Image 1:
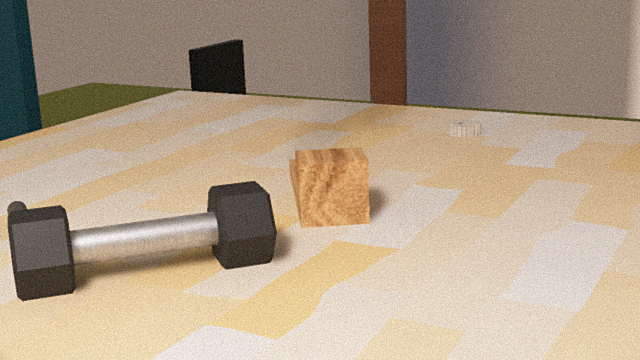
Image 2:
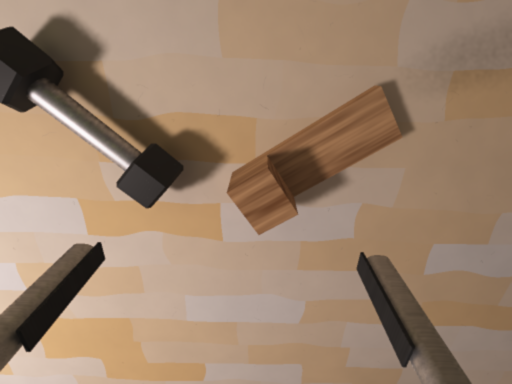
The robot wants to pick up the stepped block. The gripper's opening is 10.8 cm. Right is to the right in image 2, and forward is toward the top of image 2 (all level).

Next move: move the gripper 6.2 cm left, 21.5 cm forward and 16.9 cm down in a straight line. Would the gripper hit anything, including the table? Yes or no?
No
